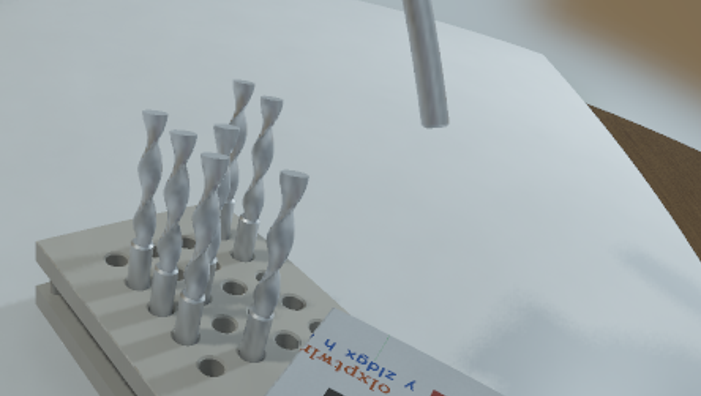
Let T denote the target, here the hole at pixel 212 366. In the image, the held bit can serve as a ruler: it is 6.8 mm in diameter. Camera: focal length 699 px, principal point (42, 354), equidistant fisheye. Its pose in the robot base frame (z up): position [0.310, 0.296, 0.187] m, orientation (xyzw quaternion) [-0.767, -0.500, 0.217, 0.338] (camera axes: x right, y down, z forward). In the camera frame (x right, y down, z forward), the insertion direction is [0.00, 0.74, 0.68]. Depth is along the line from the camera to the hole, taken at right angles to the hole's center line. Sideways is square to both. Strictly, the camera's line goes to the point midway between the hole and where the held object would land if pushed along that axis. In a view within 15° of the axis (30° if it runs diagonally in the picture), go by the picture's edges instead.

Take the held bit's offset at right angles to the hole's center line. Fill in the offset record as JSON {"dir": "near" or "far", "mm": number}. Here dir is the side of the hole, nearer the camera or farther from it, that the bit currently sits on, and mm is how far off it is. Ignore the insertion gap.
{"dir": "far", "mm": 22.0}
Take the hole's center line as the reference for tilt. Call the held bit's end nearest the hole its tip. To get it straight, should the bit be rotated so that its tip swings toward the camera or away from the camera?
Away from the camera
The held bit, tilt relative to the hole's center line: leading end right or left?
right
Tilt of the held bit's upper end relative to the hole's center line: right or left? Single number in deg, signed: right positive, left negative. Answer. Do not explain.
-21.2
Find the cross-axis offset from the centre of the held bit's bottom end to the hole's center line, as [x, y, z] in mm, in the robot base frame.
[-15.1, -40.7, 0.0]
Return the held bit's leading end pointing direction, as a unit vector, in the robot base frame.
[0.44, 0.03, -0.90]
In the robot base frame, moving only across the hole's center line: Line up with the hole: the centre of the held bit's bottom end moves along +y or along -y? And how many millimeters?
40.7 mm -y
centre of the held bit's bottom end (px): (435, 127)
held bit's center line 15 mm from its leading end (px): (426, 61)
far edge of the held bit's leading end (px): (435, 126)
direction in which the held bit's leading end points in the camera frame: [0.20, 0.92, 0.32]
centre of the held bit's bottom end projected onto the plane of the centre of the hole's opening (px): (356, 359)
